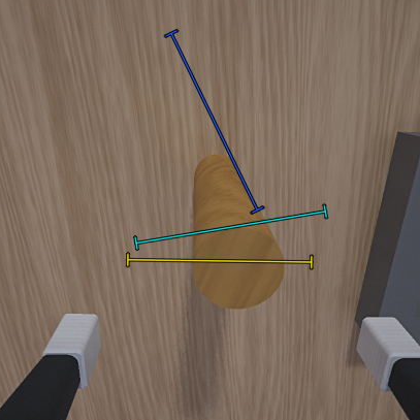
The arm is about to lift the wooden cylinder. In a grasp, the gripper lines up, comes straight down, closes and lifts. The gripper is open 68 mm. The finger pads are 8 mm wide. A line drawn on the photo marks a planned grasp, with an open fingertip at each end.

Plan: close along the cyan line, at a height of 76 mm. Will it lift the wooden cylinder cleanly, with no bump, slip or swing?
Yes.
